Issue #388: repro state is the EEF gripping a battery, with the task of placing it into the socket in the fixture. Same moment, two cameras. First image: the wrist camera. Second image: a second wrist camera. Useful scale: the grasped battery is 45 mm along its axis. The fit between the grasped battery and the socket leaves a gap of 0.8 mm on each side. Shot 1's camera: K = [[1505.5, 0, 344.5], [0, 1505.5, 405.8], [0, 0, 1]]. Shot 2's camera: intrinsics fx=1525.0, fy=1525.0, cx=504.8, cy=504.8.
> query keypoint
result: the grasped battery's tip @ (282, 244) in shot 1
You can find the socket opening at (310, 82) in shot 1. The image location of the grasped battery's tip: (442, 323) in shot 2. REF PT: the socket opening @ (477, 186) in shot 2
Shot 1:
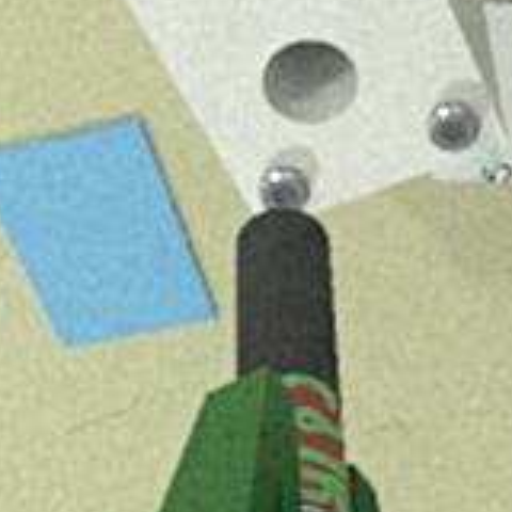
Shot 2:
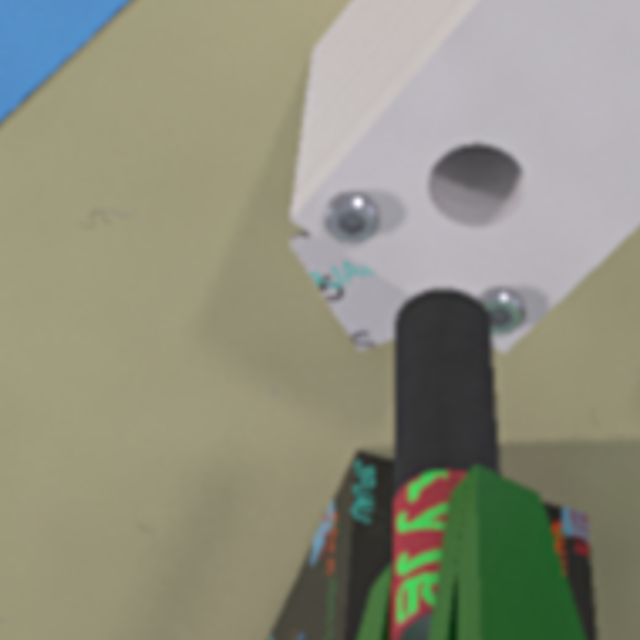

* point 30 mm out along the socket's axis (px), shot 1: (312, 231)
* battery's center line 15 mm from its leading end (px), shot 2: (445, 418)
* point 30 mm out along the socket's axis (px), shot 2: (479, 343)
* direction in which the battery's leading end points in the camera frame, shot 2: [-0.05, -0.73, 0.69]
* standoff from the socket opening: 28.6 mm
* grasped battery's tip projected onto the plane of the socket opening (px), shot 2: (444, 174)
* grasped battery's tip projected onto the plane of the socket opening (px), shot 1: (284, 102)
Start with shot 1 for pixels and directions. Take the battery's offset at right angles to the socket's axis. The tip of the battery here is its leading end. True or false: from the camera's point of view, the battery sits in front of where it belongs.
False
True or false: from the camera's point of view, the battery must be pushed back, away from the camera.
False
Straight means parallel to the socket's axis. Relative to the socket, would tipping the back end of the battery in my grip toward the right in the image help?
No
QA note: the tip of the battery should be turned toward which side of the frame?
Right
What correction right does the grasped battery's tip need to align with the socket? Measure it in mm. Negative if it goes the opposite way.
3.2
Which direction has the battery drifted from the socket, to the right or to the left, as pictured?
It has drifted to the left.
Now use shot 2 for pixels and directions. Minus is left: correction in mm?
3.9 mm
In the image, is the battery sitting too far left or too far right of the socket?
Left
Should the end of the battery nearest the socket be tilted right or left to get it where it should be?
right
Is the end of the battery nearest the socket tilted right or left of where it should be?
left
